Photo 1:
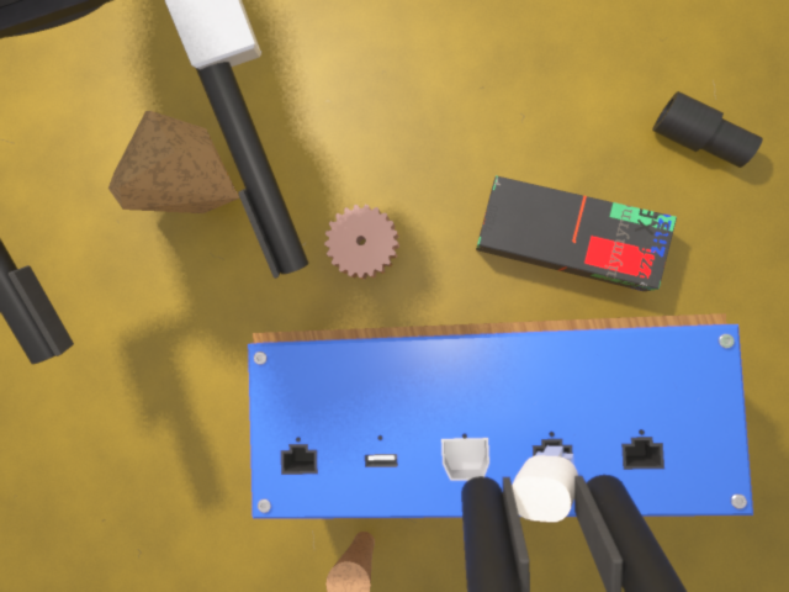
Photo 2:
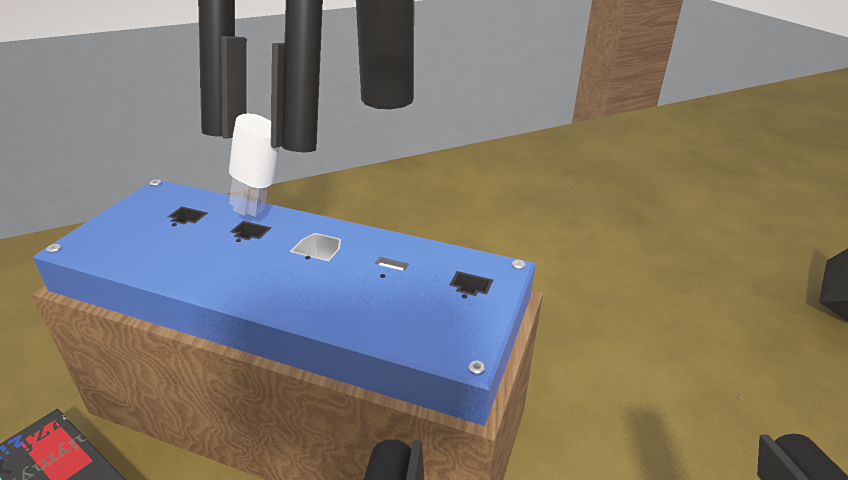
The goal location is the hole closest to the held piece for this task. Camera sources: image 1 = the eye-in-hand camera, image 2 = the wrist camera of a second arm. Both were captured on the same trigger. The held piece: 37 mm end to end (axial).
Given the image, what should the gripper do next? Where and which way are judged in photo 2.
Swing the held piece's rear end 14.1 degrees left and 11.0 degrees farther from the camera, pivoting on its tip. Shift the held piece 0.0018 m farther from the camera. Then slide it straight in.
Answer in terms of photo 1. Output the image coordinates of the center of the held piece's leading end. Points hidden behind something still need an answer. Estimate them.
(556, 462)
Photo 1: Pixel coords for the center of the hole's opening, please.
(552, 457)
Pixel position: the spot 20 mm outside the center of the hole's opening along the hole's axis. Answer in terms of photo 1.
(565, 473)
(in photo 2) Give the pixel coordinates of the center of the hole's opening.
(250, 229)
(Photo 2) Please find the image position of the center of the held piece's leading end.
(246, 206)
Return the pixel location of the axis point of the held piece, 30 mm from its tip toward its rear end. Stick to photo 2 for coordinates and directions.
(256, 143)
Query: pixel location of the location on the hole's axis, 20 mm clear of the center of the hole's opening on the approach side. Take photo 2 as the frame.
(242, 186)
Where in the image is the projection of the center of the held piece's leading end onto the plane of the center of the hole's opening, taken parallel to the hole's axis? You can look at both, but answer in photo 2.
(251, 232)
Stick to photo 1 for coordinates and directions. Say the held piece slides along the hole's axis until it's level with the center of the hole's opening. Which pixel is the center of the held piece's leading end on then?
(549, 454)
